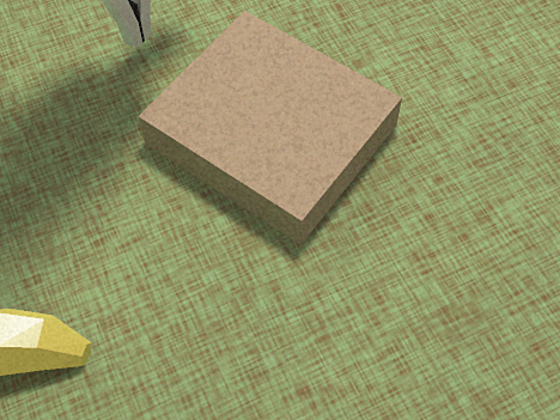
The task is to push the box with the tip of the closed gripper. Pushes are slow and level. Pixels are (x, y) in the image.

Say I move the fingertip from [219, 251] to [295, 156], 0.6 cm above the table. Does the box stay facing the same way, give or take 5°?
No
